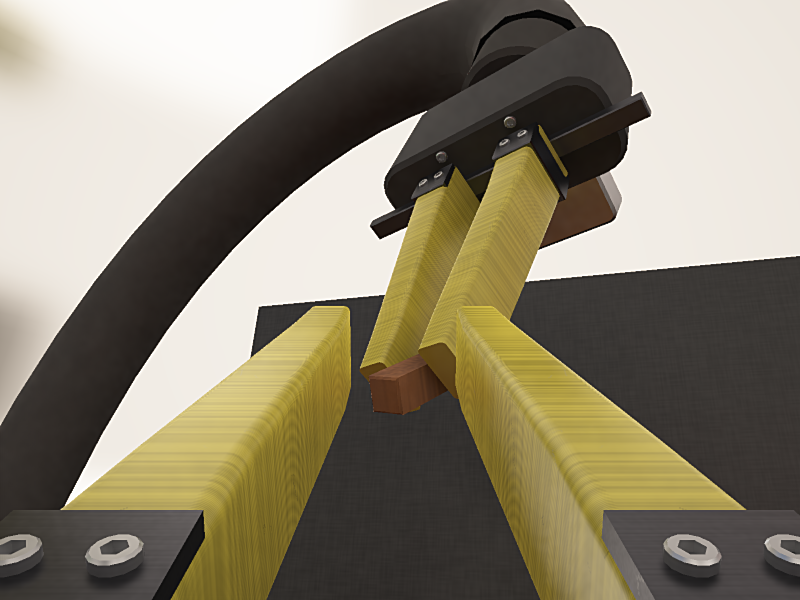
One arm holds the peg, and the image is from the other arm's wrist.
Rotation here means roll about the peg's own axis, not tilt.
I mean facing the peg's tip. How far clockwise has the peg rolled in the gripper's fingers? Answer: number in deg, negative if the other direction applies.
15
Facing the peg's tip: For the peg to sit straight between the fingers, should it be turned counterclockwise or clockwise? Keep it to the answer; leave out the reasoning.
counterclockwise
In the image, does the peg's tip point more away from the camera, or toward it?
toward
